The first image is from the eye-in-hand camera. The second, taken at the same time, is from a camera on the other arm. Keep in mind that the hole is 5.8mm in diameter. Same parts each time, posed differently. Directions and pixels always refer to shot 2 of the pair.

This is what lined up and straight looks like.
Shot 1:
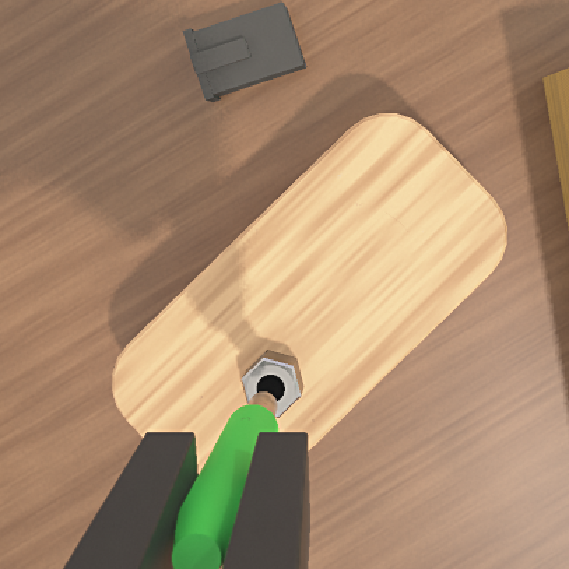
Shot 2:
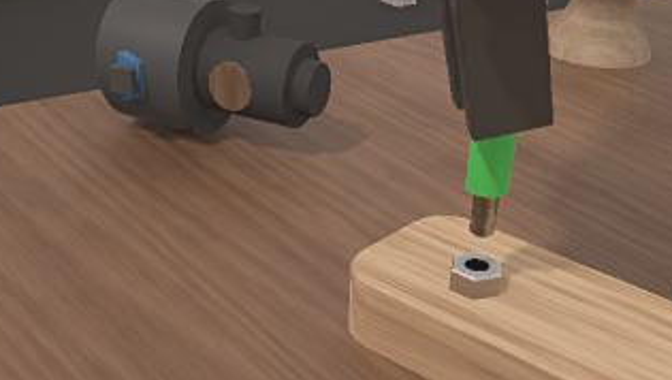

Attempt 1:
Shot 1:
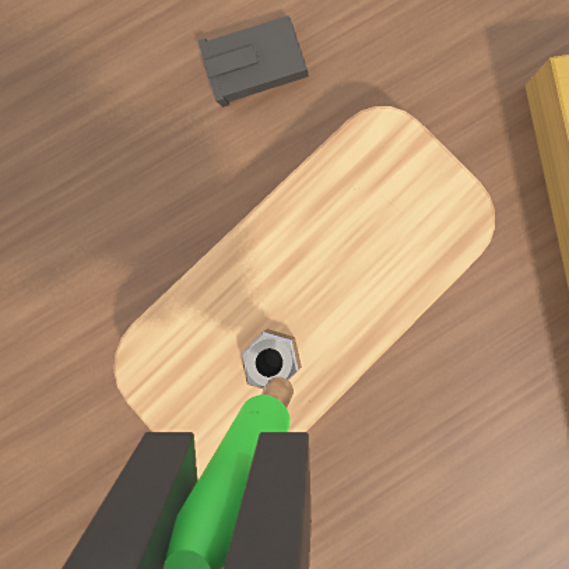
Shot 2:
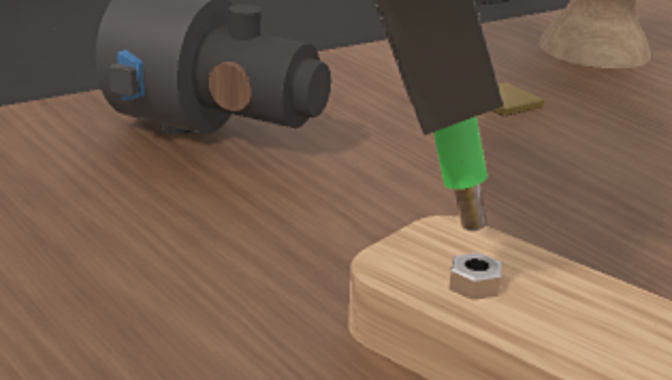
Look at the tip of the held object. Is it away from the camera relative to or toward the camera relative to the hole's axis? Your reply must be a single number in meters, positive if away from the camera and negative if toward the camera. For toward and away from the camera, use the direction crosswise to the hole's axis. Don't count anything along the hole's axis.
-0.0047

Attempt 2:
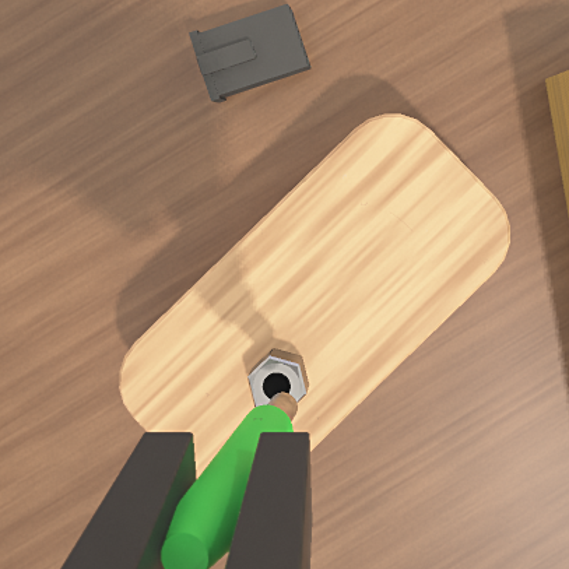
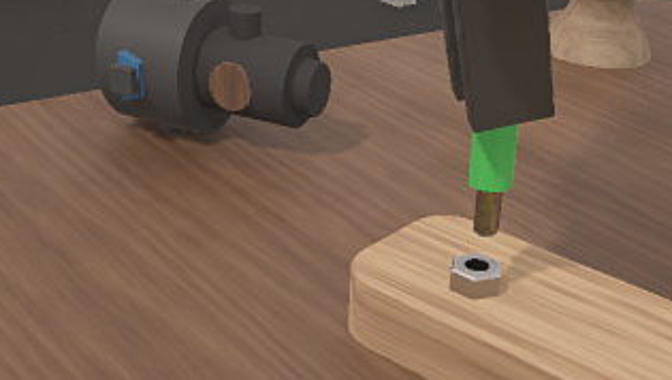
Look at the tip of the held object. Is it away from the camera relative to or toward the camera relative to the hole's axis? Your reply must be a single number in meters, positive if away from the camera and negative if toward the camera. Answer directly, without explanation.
-0.0029
